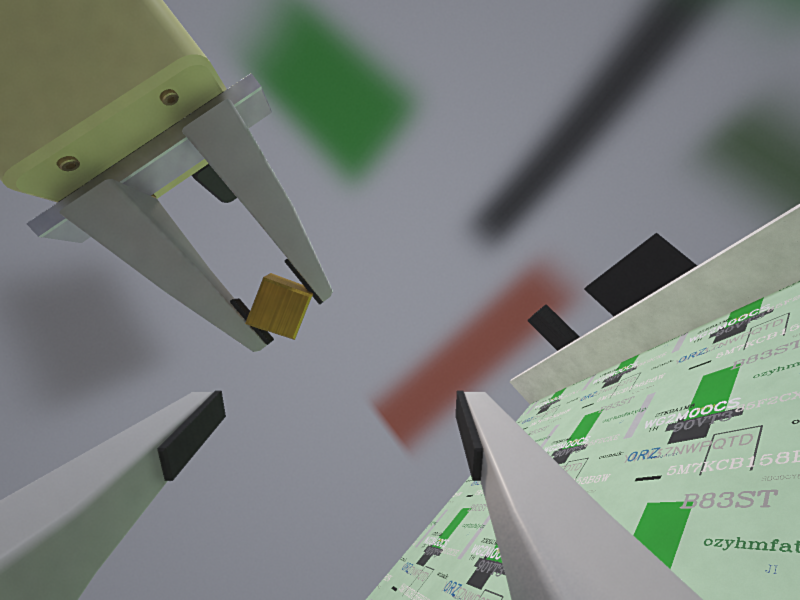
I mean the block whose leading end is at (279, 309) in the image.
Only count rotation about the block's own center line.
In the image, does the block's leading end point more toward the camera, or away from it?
toward
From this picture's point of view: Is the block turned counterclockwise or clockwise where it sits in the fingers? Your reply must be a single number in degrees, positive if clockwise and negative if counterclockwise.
-31
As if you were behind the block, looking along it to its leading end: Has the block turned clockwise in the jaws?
yes
